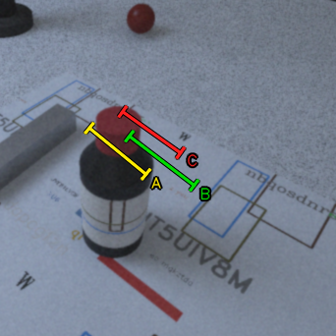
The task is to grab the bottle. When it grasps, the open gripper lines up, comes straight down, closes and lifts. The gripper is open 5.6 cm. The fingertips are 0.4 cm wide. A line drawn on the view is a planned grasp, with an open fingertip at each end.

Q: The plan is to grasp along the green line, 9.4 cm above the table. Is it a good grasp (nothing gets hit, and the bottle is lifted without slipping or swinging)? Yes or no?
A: No
